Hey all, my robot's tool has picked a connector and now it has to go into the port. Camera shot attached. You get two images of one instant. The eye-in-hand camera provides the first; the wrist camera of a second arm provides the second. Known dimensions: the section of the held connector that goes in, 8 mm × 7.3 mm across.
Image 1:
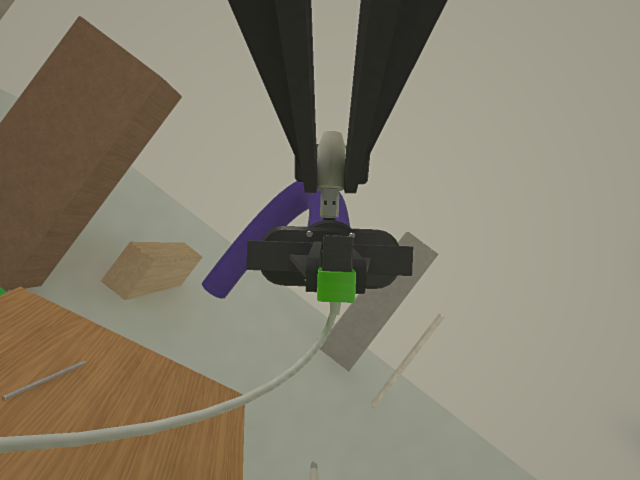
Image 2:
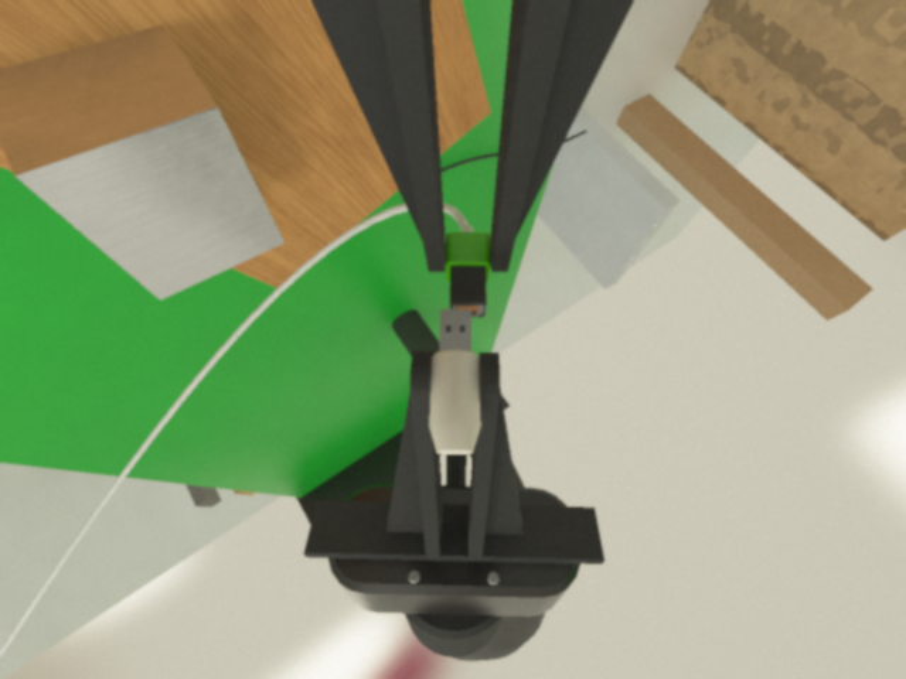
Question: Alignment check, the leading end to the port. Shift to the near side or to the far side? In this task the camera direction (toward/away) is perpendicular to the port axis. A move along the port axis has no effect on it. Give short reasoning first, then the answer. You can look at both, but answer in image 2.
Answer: Image 2: leading end at (455, 314), port at (467, 311)
Image 1: leading end at (329, 217), port at (337, 235)
Let g be the gap along the axis, d the offset away from image 2's camera, and s the offset to the right in image 2
s ≈ -3.5 mm
In image 2 it looks 1.0 mm out along the axis: 0.91 g + 0.41 d + 0.01 s = 1.0
In image 1 it looks 7.9 mm out along the axis: 1.0 g - 0.01 d = 7.9
Solving: g = 7.8 mm, d = -14.7 mm
Answer: Far side
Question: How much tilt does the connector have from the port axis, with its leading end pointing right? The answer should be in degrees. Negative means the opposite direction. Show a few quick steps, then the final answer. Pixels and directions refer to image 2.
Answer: Leading end at (455, 314)
30 mm back along its center line: (455, 427)
If it were straight, that would be at (455, 428)
The difference has a component of 0.0 px right
At about 4.13 px/mm, that's 0.0 / 4.13 = 0.0 mm
Its tail end leans asin(0.0 / 30) = 0° that way
Answer: 0
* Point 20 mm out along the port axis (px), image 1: (340, 183)
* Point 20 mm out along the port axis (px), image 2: (468, 374)
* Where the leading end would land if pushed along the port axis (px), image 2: (456, 288)
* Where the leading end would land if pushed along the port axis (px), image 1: (328, 235)
